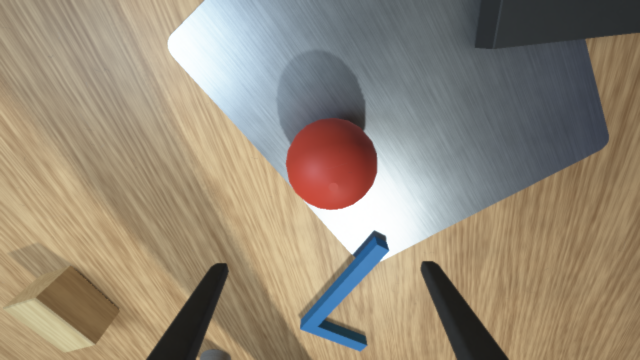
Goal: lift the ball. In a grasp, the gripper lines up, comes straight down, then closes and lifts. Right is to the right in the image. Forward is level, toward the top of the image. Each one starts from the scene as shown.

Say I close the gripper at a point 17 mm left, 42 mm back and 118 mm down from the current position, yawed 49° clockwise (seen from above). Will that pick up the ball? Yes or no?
No

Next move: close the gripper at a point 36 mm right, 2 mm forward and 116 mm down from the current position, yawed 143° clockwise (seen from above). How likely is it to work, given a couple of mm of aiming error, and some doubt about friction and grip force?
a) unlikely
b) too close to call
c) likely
a
